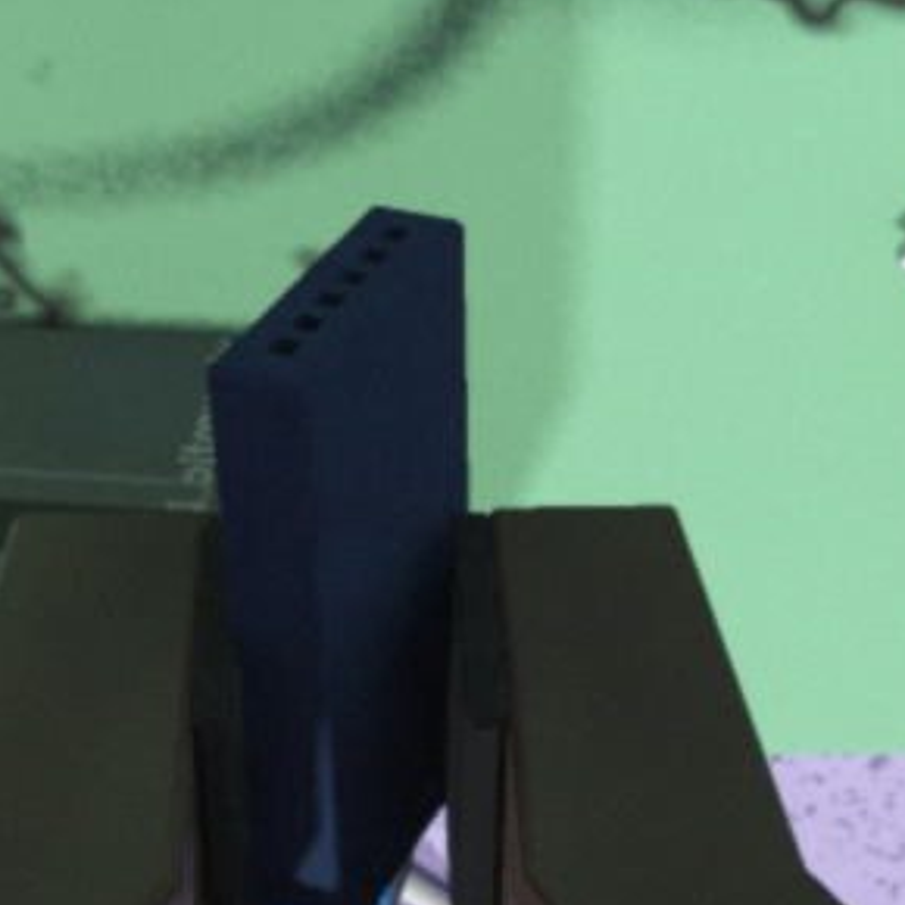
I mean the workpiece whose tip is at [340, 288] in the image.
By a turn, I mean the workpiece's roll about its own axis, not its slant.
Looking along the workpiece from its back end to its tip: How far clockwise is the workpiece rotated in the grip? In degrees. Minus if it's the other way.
-26

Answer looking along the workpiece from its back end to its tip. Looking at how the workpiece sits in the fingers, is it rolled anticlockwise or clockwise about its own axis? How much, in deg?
26° anticlockwise

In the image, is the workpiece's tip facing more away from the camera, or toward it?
toward
